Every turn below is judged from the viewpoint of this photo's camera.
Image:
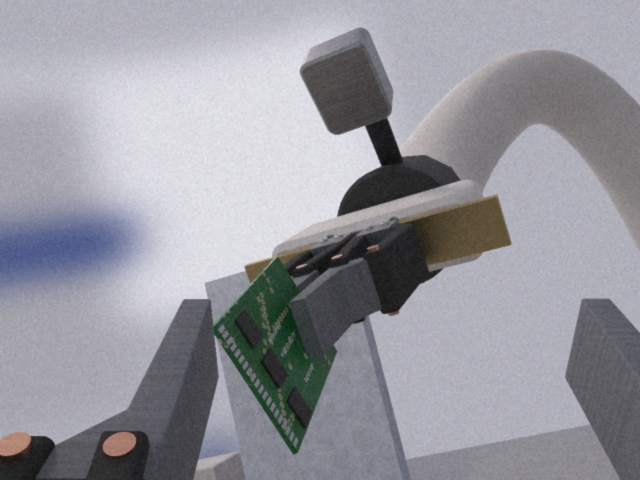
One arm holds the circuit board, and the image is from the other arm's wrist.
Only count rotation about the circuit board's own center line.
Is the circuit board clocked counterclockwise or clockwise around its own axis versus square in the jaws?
counterclockwise
